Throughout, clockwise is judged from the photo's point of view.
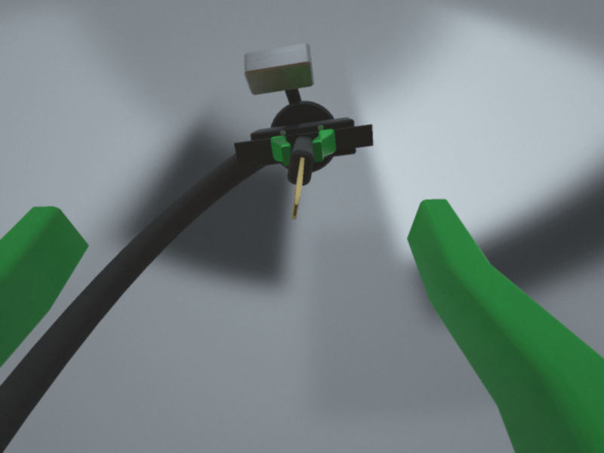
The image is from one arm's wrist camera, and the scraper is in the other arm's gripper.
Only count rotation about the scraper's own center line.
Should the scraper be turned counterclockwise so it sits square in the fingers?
yes

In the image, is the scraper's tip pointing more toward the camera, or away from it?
toward

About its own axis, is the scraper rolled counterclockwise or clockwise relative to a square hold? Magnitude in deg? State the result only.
clockwise, 18 deg
